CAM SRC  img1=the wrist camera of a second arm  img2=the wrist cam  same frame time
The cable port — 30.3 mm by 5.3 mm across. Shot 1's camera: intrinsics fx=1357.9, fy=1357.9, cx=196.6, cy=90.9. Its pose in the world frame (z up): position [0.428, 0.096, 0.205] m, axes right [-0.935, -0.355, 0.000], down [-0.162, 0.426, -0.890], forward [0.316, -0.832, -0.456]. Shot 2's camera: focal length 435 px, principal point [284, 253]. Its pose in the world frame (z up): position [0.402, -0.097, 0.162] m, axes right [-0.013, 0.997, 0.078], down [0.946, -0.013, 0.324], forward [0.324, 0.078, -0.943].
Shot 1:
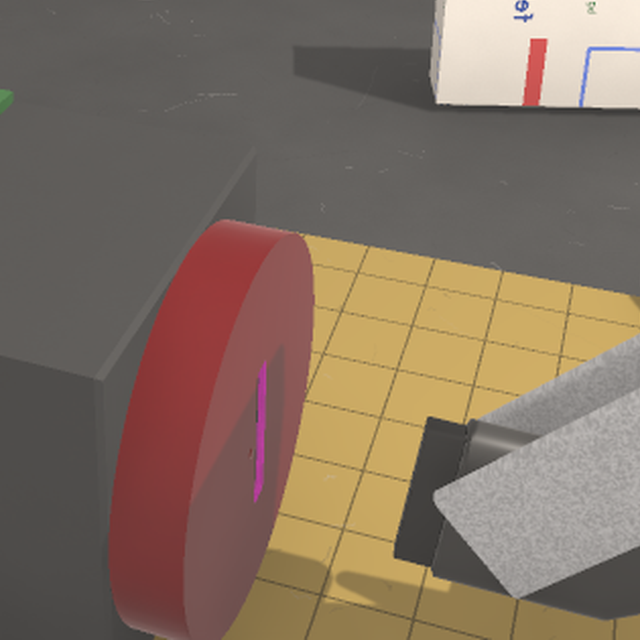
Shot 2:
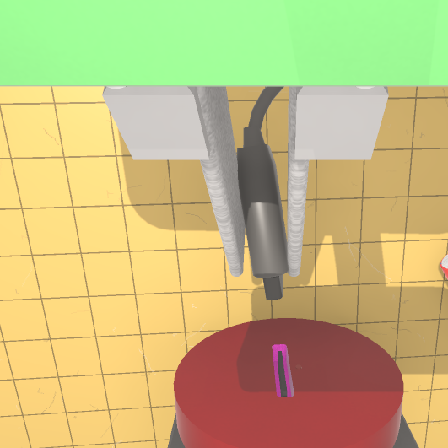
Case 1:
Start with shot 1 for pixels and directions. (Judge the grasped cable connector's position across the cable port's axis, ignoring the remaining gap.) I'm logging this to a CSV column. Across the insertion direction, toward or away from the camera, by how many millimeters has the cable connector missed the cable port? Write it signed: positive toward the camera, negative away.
-5

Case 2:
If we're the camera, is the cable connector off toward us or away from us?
away from us

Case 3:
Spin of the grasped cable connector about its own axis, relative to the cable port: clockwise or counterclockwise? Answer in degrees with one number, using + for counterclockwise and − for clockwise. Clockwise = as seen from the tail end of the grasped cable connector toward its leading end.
-4

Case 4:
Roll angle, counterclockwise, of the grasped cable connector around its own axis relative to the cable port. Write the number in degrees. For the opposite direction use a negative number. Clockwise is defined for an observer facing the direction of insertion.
-4

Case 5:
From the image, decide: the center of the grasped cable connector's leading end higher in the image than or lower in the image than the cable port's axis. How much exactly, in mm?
Lower, 3 mm

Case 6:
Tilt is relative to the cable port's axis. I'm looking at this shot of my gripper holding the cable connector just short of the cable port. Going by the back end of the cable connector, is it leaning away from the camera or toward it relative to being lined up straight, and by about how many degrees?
Away from the camera, 11°
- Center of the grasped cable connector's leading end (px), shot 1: [409, 488]
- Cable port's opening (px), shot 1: [260, 433]
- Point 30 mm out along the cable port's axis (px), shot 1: [423, 474]
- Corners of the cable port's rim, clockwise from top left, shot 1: [266, 357], [262, 486], [254, 505], [257, 375]
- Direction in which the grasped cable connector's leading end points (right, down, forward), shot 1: [-0.97, -0.21, 0.13]
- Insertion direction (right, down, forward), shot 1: [-0.94, -0.16, 0.31]
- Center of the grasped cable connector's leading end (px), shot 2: [275, 285]
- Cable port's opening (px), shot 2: [282, 368]
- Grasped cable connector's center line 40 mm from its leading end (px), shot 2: [256, 160]
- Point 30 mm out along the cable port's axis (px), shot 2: [282, 285]
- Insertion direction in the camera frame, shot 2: [-0.01, 0.95, 0.32]
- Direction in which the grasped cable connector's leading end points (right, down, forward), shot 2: [0.14, 0.97, 0.21]
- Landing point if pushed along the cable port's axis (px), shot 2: [275, 358]
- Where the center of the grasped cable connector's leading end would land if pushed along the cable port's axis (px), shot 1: [262, 450]

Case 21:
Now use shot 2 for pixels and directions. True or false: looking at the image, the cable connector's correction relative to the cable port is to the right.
True

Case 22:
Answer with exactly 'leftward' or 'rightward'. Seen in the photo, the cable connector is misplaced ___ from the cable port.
leftward
